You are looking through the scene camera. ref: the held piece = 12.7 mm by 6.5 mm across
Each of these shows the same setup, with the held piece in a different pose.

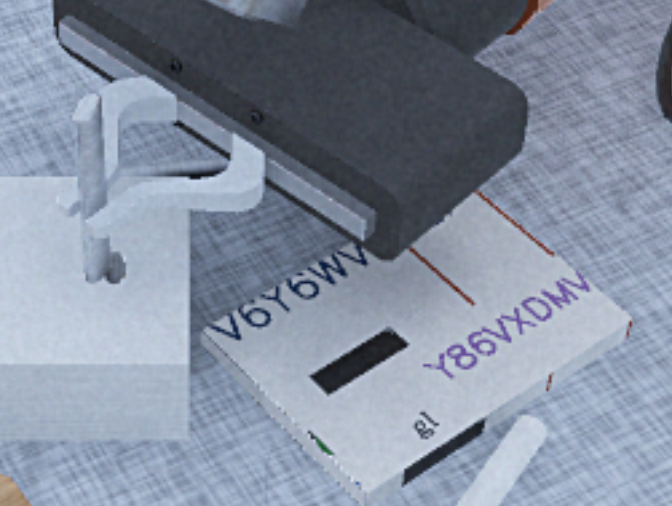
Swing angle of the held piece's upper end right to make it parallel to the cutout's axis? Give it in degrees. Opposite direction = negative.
0
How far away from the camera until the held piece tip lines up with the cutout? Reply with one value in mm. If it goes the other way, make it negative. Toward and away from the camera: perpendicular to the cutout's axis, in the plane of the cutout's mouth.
+1.1
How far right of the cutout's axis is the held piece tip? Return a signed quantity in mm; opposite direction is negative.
-5.1
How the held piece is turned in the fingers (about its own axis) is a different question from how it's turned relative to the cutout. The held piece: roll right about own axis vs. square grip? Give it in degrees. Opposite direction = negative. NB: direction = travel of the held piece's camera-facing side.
+19
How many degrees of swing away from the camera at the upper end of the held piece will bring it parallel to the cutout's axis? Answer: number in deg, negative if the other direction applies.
0
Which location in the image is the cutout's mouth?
(114, 267)
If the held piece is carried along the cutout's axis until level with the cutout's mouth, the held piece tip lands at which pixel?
(98, 271)
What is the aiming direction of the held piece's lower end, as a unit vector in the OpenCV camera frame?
[0.00, 0.65, 0.76]

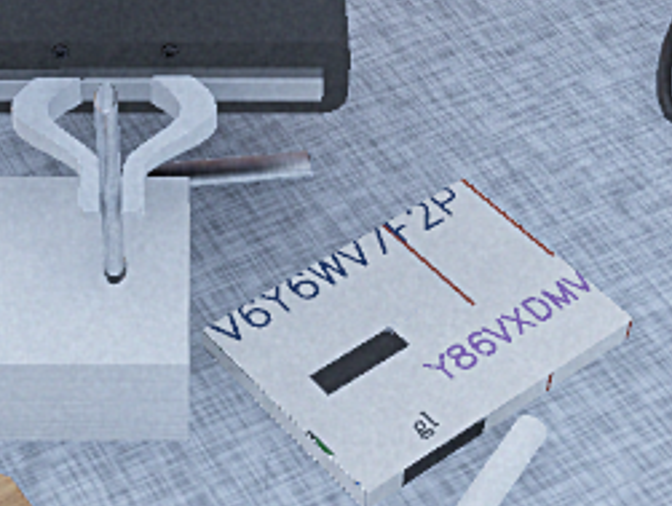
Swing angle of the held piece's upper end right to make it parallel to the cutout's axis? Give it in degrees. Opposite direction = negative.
0
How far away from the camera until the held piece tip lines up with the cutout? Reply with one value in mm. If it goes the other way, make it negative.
0.0
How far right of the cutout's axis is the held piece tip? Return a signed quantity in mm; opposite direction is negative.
0.0
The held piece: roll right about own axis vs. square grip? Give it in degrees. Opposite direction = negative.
0
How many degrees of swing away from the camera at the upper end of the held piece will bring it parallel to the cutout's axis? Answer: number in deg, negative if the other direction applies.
0
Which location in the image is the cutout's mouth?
(114, 267)
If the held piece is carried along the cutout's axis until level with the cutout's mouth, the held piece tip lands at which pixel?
(114, 267)
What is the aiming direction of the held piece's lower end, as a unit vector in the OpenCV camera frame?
[-0.01, 0.65, 0.76]
